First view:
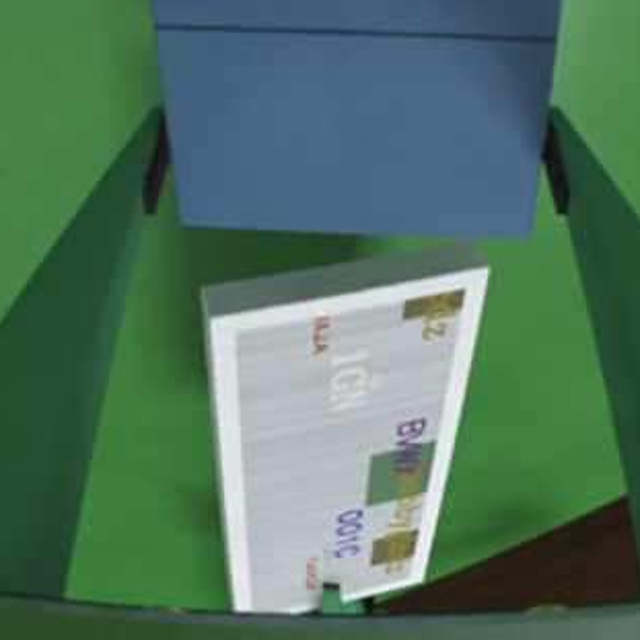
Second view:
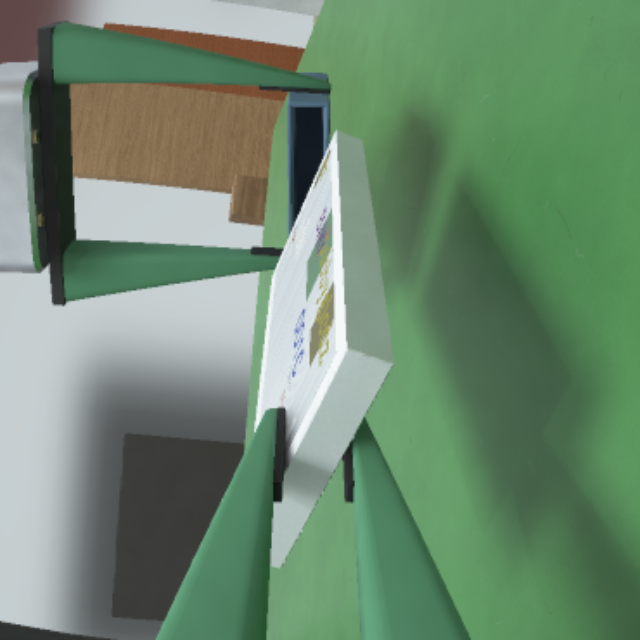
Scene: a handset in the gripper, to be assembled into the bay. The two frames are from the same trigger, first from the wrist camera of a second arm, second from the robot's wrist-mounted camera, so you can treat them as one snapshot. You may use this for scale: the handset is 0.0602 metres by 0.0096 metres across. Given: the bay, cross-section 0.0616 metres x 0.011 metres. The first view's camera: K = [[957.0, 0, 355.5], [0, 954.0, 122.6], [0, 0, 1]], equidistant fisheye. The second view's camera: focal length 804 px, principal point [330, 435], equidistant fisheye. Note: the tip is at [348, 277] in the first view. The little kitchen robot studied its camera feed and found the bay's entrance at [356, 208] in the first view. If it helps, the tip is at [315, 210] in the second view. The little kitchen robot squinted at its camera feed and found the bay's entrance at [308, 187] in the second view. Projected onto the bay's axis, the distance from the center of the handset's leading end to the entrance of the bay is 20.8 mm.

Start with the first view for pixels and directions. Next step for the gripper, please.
Tilt the handset's rear end 3° right, pivoting on its tip. Turn it 22° counterclockwise, as seen from its rear end. Shift the handset 2 mm right and 3 mm toward the camera. Then guide it straight in.

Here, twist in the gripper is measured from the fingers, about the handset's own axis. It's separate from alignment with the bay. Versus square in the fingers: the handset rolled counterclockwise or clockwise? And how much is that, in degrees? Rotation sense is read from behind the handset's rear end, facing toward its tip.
clockwise, 22°
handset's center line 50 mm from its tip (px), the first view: [338, 424]
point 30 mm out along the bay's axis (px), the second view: [307, 214]
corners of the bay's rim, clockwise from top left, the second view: [293, 108], [324, 108], [322, 263], [294, 262]
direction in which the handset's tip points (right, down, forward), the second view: [-0.01, -0.62, 0.79]
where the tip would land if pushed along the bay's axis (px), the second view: [315, 192]
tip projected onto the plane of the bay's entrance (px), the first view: [348, 199]

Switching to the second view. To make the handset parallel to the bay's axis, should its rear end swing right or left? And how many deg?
0°

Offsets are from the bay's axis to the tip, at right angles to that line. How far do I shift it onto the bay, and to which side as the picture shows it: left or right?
3 mm to the left

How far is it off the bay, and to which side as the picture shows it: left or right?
3 mm to the right
